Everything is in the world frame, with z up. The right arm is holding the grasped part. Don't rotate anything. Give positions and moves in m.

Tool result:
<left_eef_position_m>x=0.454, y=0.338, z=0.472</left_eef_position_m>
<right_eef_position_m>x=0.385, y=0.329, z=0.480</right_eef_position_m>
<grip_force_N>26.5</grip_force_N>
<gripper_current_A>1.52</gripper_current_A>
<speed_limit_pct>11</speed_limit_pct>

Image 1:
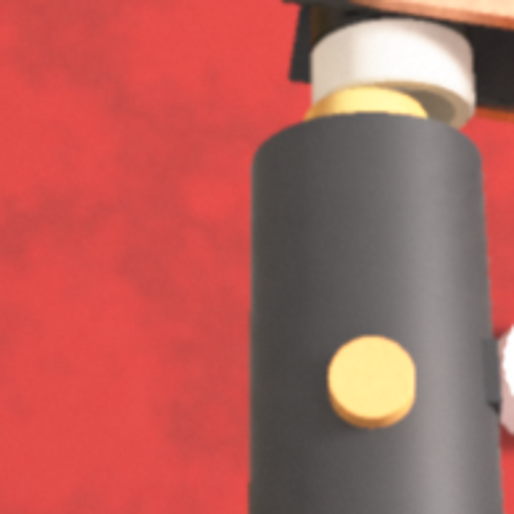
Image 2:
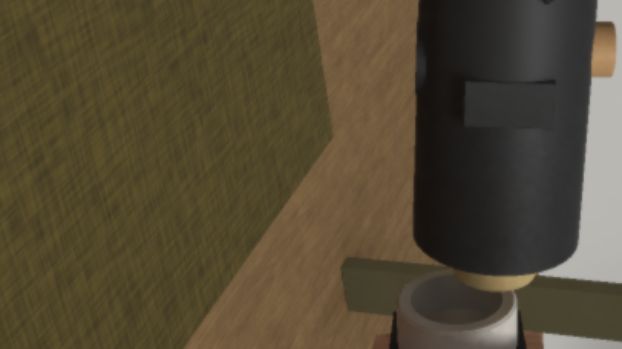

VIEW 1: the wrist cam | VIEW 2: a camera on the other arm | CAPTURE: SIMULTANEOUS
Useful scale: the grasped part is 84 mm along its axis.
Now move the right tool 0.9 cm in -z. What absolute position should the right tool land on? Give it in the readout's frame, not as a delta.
x=0.385, y=0.329, z=0.471
